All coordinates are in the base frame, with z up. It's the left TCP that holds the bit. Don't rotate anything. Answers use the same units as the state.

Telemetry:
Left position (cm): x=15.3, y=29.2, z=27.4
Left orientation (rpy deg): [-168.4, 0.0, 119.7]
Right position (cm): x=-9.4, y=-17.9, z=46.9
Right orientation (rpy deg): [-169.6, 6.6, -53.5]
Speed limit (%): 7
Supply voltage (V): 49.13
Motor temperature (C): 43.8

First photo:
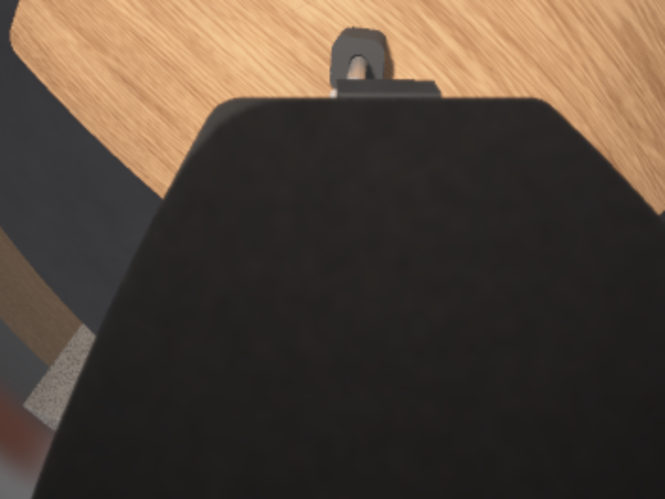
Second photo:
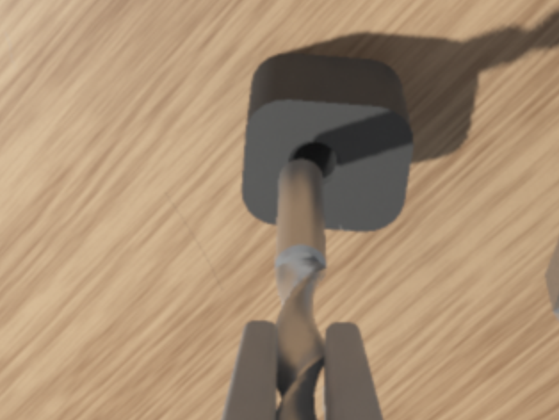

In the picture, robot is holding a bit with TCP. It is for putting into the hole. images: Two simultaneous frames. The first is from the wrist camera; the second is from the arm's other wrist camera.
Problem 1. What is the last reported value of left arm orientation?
[-168.4, 0.0, 119.7]
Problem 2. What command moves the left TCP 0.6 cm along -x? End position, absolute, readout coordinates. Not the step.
x=14.7, y=29.2, z=27.4
